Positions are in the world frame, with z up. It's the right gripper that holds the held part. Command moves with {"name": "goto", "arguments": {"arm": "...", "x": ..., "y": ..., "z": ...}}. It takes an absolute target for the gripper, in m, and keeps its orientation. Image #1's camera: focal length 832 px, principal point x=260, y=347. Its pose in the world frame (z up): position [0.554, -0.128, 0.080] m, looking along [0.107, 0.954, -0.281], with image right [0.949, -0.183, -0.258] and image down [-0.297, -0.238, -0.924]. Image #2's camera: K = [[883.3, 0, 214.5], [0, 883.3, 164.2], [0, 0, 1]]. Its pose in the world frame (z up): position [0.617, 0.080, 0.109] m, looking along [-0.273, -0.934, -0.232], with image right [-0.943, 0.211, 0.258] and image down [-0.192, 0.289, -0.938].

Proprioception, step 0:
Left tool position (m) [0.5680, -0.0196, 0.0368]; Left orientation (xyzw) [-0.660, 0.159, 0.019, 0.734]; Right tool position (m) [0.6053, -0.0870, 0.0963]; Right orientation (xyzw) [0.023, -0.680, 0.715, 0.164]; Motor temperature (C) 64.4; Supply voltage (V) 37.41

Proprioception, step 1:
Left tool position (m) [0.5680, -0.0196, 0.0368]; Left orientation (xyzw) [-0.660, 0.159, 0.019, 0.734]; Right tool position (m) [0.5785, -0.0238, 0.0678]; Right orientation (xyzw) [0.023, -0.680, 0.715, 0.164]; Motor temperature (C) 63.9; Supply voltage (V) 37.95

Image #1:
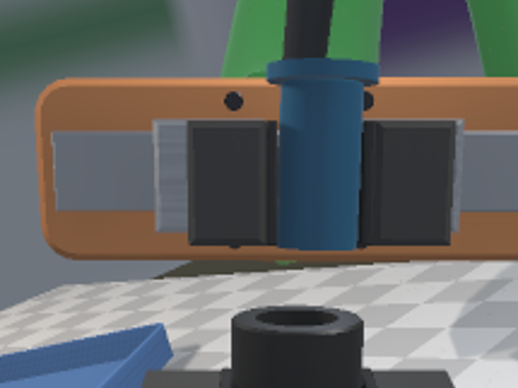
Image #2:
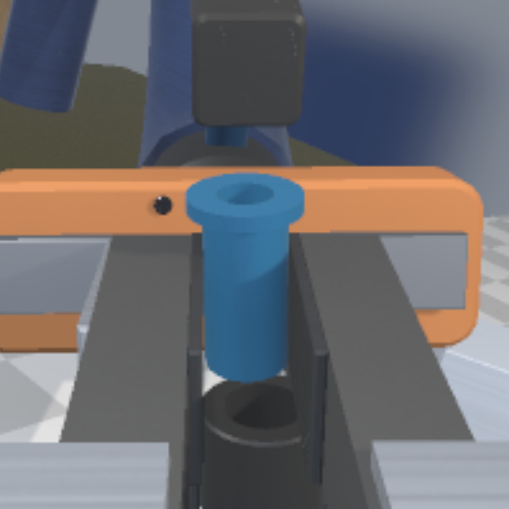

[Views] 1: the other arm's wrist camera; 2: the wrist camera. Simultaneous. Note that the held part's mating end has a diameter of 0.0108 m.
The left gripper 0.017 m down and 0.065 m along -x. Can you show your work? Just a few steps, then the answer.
Now at [0.5680, -0.0196, 0.0368]
Move by [-0.0650, 0.0000, -0.0170]
x: 0.5680 - 0.0650 = 0.5030
y: -0.0196 + 0.0000 = -0.0196
z: 0.0368 - 0.0170 = 0.0198
Answer: {"name": "goto", "arguments": {"arm": "left", "x": 0.5030, "y": -0.0196, "z": 0.0198}}
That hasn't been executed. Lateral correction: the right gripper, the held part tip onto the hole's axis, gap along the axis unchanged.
{"name": "goto", "arguments": {"arm": "right", "x": 0.5755, "y": -0.0262, "z": 0.0686}}
